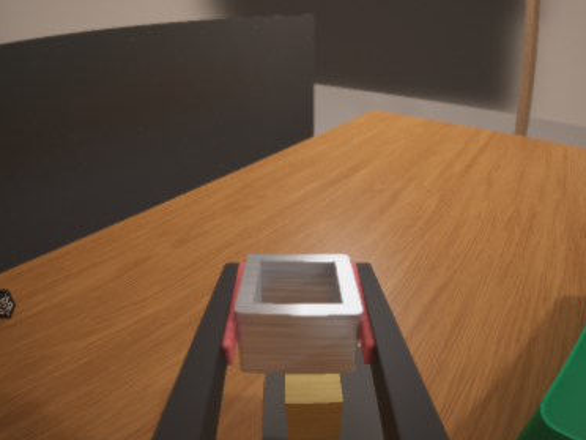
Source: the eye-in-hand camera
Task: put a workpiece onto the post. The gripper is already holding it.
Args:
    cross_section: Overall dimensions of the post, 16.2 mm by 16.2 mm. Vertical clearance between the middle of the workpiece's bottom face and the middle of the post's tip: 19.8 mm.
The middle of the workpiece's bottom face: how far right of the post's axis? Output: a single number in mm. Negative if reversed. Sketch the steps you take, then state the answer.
Lower end at [297, 339], post at [312, 381]
Gap along the axis ≈ 19.8 mm
Pushed straight on, it lands at [299, 382]
Its miss has a component of 13.7 px left
Scale that way ≈ 3.42 px/mm
Offset = 13.7 / 3.42 = 4.0 mm
Final answer: -4.0
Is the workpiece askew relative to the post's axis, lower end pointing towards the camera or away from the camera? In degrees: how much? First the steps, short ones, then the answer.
If it were straight, the workpiece would be seen about 42° from end-on
It's seen about 50° from end-on
Its back end leans 50 - 42 = 8° away from the camera, so its lower end points towards the camera
Final answer: Towards, 8°
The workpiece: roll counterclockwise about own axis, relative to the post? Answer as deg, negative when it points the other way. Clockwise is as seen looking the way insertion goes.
-1
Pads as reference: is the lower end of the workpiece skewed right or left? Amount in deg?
Left, 1°
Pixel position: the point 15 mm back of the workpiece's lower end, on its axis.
[297, 294]
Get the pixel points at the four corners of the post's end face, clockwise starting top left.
[284, 362], [337, 360], [343, 401], [285, 404]
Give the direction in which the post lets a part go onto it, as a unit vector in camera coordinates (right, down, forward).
[0.00, 0.96, 0.29]
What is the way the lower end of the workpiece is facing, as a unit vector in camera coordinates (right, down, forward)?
[-0.03, 0.99, 0.16]
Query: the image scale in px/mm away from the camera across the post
2.6
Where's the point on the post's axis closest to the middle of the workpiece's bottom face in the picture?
[312, 339]
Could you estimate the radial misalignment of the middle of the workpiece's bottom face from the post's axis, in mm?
4.0 mm
